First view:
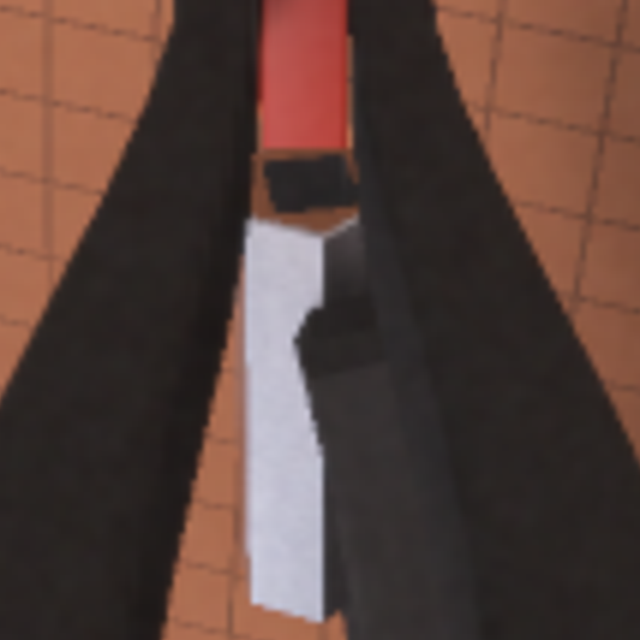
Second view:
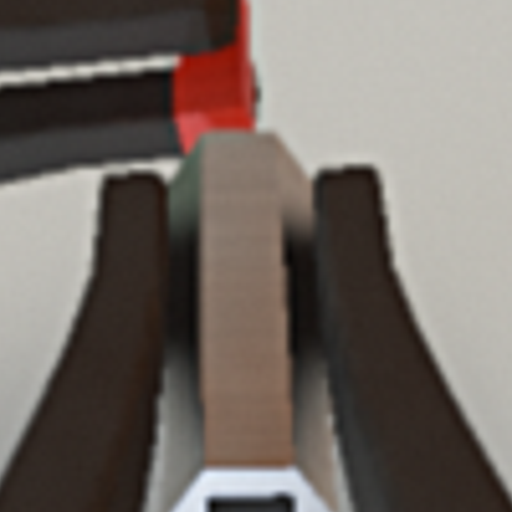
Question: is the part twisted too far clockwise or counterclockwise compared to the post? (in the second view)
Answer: clockwise
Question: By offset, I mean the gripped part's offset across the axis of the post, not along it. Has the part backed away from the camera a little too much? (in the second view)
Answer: No
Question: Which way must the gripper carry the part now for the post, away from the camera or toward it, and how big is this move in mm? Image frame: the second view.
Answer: Away from the camera, 0.7 mm.
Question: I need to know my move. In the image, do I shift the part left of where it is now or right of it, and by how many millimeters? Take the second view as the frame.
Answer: Left of it, 1.9 mm
